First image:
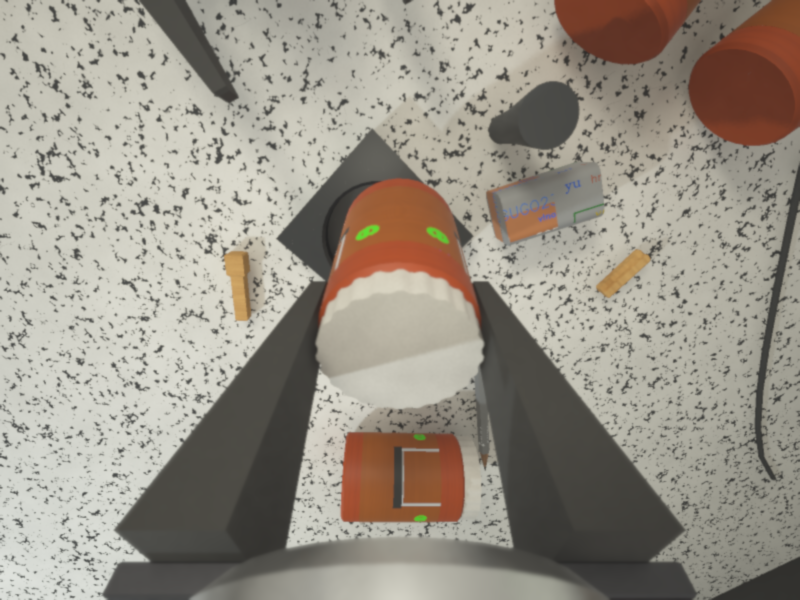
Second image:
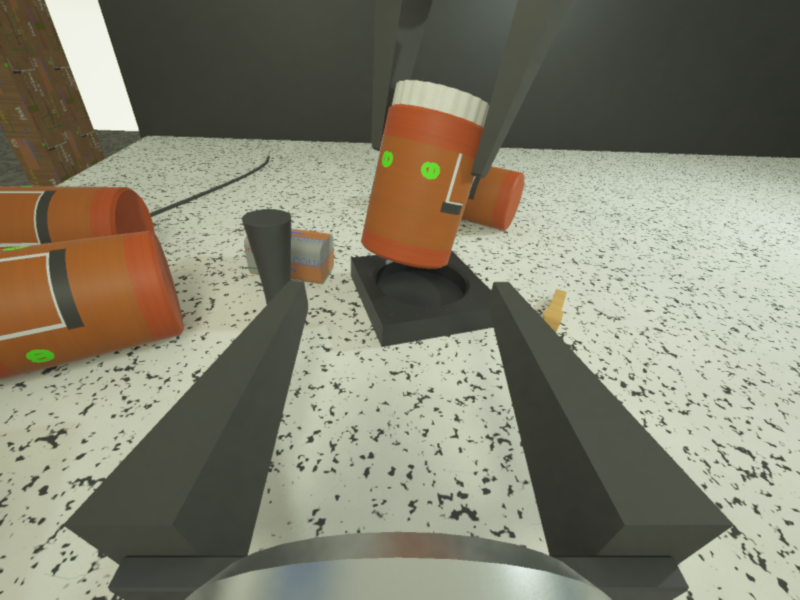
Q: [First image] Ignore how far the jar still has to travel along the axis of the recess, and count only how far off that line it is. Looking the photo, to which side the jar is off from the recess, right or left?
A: Right
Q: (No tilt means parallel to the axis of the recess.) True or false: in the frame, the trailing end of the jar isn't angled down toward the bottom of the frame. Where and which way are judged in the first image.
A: False
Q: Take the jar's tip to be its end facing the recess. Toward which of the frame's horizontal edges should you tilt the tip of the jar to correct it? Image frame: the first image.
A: Toward the bottom edge
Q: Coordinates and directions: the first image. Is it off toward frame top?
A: Yes
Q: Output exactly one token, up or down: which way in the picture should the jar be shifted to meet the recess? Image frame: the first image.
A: down
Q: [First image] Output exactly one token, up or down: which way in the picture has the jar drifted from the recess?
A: up
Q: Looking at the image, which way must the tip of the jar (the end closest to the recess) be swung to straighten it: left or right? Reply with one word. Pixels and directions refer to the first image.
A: left
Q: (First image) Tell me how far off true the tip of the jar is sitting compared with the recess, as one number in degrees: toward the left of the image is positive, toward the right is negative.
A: -3°
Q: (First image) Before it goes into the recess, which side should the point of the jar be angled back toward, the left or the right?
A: It should be angled back toward the left.
